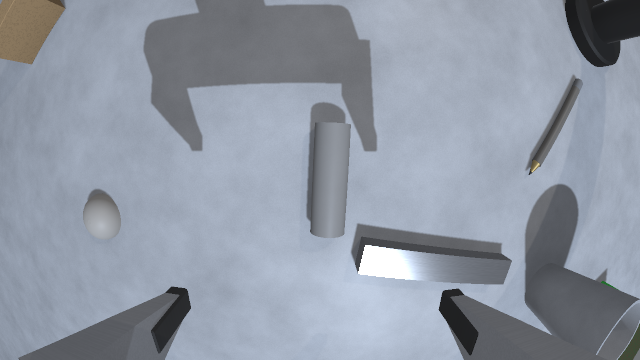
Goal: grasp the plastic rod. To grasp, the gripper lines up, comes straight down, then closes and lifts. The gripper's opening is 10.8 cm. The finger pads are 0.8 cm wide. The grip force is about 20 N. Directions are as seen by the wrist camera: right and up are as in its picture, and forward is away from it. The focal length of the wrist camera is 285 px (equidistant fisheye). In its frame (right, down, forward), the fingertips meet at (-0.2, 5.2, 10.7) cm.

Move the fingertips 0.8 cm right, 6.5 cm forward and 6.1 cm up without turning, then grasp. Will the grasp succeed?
No.

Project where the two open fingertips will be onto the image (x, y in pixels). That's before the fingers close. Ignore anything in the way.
(241, 163) and (414, 165)

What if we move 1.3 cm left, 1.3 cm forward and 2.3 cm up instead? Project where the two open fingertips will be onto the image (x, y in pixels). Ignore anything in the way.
(172, 239) and (407, 244)

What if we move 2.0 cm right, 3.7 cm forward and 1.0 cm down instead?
(253, 291) and (445, 287)
